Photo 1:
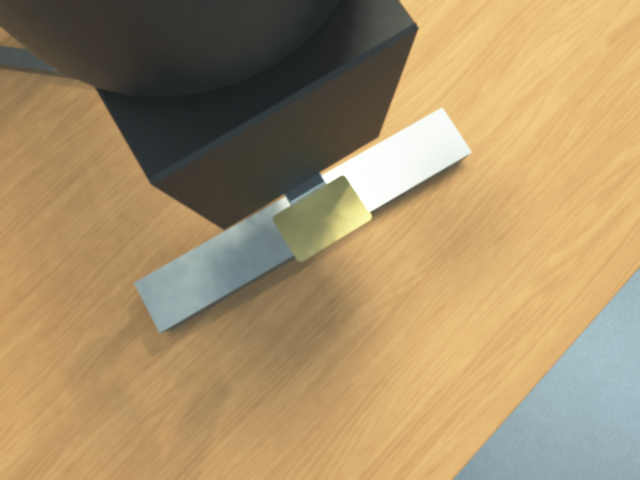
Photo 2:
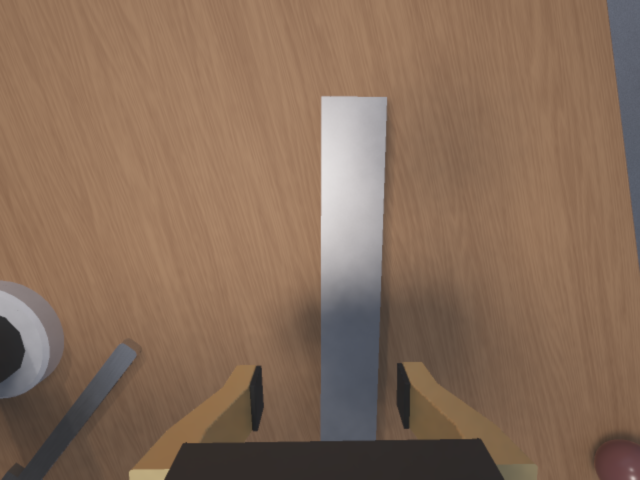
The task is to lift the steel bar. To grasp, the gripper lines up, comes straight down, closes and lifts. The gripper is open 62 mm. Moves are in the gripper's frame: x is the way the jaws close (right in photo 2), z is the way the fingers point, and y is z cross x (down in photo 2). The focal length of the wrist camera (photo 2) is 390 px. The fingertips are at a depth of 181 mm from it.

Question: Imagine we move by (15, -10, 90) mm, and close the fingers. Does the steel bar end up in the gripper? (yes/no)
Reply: no

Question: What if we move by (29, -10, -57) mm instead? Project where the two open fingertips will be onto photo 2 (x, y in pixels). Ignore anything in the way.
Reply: (325, 456) and (524, 453)

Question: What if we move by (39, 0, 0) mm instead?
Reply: (347, 384) and (482, 382)

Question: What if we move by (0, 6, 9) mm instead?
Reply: (266, 387) and (393, 385)

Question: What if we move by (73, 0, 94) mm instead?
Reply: (387, 310) and (477, 308)
